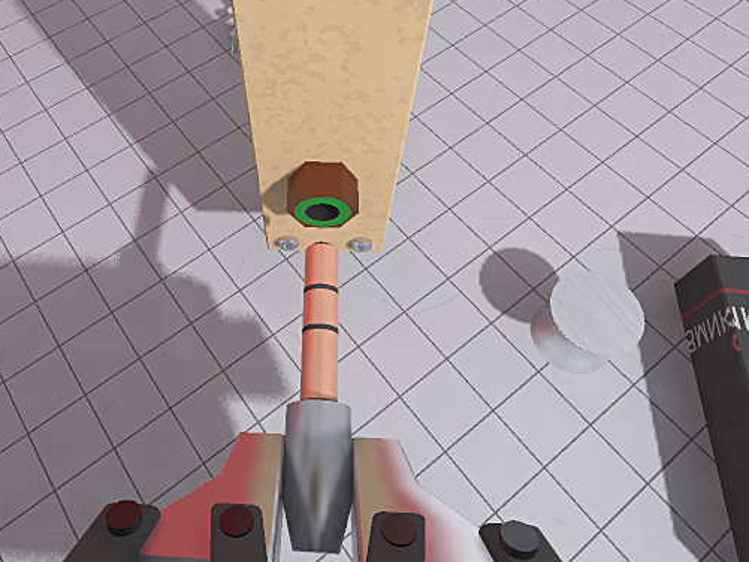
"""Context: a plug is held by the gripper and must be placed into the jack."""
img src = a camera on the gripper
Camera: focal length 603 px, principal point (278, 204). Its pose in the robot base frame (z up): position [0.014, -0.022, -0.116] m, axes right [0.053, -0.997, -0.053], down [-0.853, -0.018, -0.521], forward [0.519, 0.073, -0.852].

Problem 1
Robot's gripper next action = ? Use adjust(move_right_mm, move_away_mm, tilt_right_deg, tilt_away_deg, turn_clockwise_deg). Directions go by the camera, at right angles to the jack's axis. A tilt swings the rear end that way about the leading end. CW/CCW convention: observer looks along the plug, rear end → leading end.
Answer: adjust(0.0, 0.2, 0, 0, 0)

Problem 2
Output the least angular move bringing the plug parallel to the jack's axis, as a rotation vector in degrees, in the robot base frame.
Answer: [0, 0, 0]

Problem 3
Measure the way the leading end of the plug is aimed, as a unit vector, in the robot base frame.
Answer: [1.00, 0.00, 0.00]

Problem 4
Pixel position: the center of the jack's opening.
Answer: (322, 212)

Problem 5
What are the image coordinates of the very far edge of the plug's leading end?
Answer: (321, 252)

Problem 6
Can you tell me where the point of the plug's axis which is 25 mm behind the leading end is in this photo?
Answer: (319, 377)

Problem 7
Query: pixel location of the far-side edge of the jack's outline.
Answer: (322, 221)

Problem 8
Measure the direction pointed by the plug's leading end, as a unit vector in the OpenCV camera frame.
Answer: [0.05, -0.85, 0.52]

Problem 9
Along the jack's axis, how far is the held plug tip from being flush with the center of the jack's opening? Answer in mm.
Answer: 8 mm

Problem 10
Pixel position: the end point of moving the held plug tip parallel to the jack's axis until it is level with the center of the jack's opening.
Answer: (322, 211)

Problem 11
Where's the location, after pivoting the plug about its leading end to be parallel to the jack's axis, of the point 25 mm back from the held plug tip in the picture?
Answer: (319, 377)
